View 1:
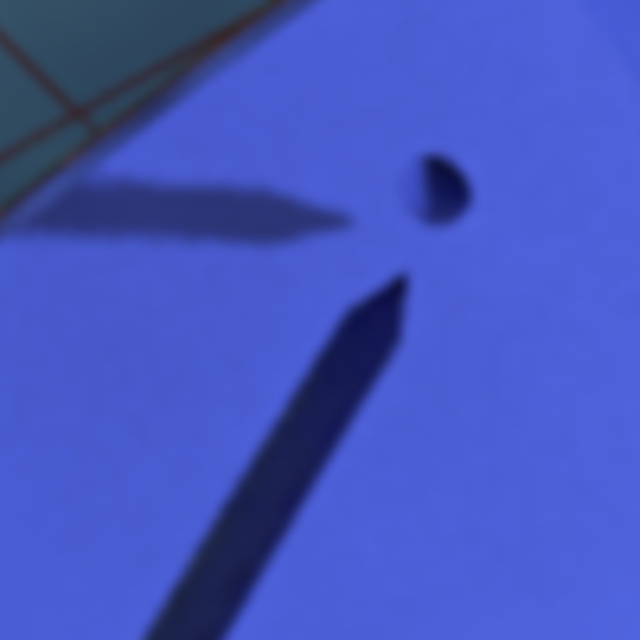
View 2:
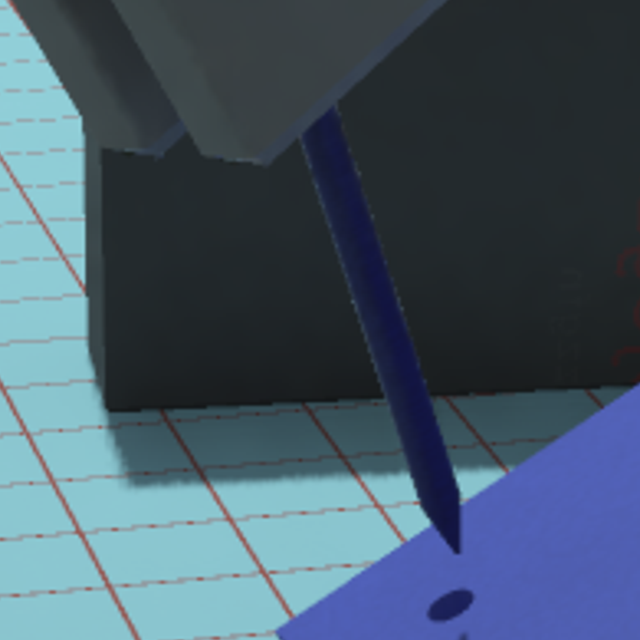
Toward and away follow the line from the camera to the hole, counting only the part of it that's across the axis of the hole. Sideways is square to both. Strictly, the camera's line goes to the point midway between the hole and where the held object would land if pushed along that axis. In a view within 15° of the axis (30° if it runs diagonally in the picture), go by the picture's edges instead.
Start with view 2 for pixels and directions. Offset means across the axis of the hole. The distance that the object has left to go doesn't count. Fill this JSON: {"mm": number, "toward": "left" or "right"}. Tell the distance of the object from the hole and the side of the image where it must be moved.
{"mm": 2.1, "toward": "left"}

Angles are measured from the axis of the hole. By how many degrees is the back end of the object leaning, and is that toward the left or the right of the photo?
8°, toward the right.

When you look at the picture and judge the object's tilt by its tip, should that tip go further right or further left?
The tip should go further right.

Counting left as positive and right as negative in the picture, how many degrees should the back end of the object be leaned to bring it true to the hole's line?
8°

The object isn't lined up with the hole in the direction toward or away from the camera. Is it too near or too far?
Too near

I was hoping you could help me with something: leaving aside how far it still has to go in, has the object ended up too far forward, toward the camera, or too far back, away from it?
forward

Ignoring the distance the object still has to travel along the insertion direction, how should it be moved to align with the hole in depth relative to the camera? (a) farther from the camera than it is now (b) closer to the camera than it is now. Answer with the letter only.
a

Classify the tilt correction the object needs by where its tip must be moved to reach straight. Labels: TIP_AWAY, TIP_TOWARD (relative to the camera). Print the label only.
TIP_TOWARD
